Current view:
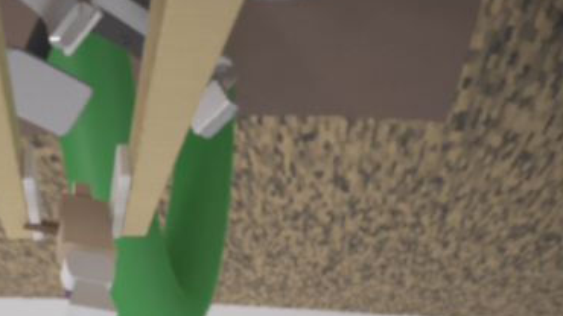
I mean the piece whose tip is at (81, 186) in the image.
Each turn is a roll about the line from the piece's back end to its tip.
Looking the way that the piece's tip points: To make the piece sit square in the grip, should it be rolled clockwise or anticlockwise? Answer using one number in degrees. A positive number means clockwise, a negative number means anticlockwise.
-14

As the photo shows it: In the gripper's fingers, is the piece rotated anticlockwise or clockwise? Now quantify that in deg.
clockwise, 14 degrees
